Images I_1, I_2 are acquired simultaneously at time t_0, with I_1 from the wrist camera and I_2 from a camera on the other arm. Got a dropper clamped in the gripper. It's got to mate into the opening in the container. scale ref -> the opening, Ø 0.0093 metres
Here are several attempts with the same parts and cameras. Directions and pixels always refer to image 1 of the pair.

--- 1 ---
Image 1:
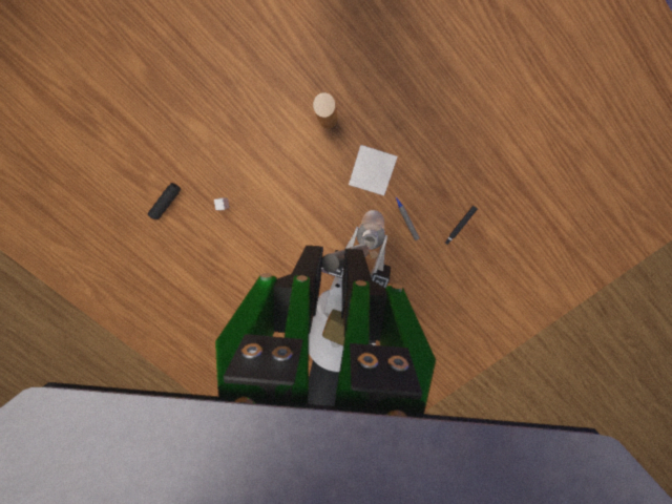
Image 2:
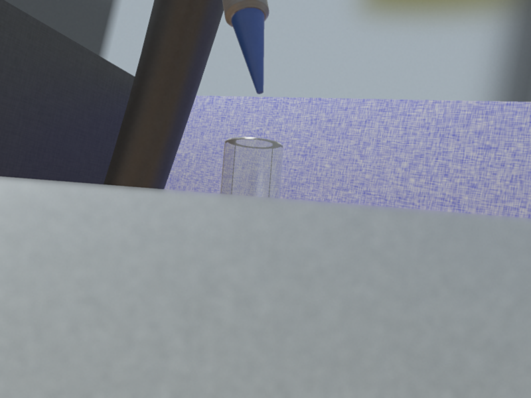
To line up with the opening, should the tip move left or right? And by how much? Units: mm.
0 mm
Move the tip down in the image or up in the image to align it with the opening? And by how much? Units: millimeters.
3 mm up
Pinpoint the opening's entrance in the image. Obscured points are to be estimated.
[369, 241]
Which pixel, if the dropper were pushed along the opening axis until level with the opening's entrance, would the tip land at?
[368, 245]
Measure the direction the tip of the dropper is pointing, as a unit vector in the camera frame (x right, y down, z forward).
[0.35, -0.11, 0.93]

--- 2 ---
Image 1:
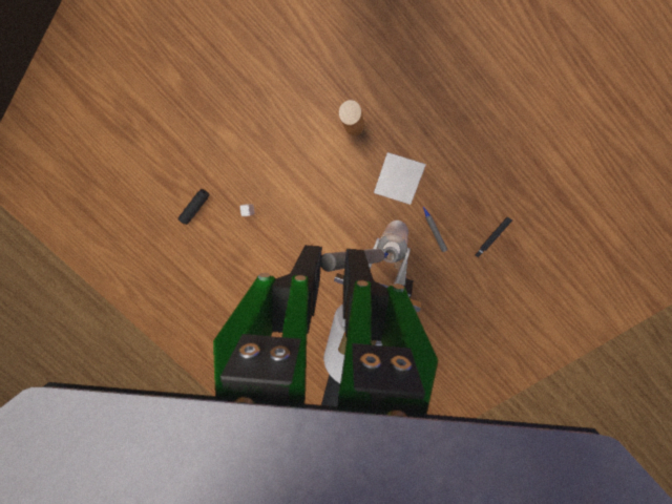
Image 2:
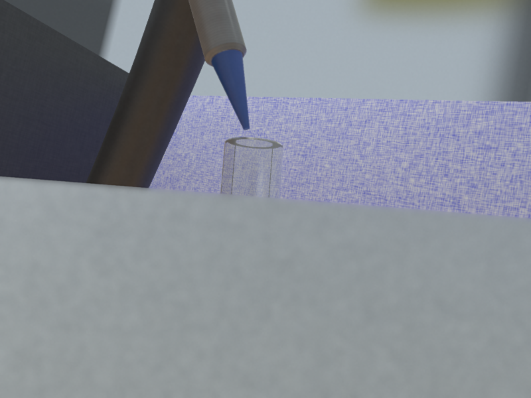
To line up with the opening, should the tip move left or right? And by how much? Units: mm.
2 mm right
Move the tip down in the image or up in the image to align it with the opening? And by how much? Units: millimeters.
1 mm down
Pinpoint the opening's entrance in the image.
[390, 254]
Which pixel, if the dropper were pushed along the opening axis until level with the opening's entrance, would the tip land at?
[388, 253]
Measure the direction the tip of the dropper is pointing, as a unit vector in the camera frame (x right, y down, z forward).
[0.54, -0.05, 0.84]
